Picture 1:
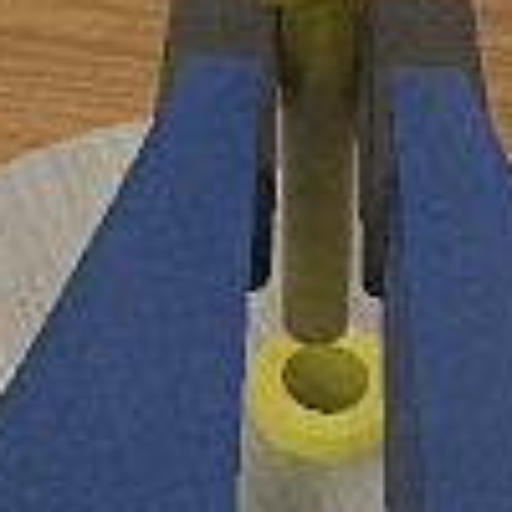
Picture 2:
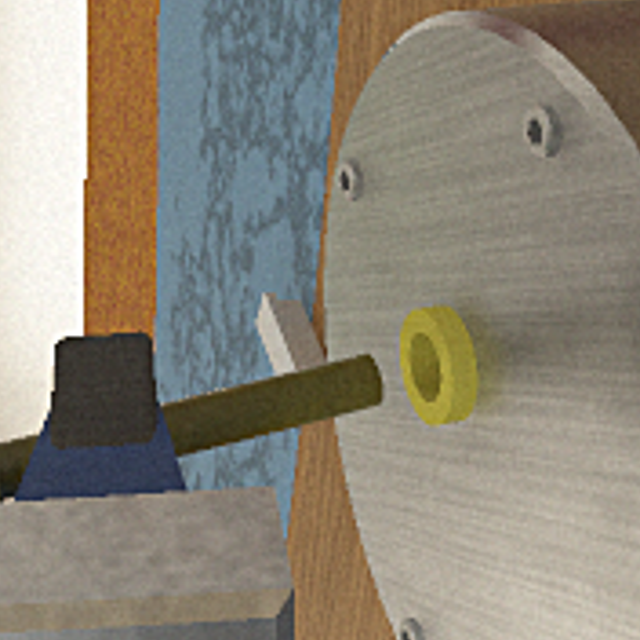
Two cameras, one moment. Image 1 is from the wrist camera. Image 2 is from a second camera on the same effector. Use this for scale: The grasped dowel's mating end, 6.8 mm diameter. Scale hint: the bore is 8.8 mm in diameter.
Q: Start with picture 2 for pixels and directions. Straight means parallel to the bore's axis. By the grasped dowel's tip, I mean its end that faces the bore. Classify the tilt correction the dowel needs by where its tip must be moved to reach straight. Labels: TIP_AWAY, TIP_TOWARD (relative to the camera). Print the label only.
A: TIP_AWAY
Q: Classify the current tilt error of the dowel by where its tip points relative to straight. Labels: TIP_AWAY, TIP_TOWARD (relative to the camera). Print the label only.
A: TIP_TOWARD
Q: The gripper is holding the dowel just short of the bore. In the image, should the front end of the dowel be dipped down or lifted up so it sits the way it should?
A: down
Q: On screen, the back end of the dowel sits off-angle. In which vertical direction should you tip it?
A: Up
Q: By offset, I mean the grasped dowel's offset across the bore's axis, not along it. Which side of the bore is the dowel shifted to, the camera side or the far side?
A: The far side, 2.9 mm.
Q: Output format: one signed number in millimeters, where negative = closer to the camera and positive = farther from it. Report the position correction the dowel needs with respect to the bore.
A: -2.9
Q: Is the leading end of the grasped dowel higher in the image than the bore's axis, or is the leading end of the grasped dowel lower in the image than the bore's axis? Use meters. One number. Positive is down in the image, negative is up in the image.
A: 0.0003
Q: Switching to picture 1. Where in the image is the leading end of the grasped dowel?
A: (315, 318)
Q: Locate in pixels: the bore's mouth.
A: (325, 377)
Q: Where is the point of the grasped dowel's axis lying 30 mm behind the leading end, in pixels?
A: (319, 103)
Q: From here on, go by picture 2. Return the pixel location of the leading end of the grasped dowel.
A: (372, 379)
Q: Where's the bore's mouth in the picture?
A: (425, 367)
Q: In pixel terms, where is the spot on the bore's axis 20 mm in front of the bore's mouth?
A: (278, 394)
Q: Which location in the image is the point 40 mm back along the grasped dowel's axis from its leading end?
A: (67, 455)
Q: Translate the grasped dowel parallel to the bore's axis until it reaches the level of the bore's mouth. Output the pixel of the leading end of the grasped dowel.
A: (415, 371)
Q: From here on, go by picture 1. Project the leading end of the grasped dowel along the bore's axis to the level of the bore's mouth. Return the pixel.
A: (310, 357)
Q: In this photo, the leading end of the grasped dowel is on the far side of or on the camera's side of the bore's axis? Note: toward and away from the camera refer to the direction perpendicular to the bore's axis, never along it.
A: Far side
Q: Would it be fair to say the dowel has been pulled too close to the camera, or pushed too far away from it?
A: pushed
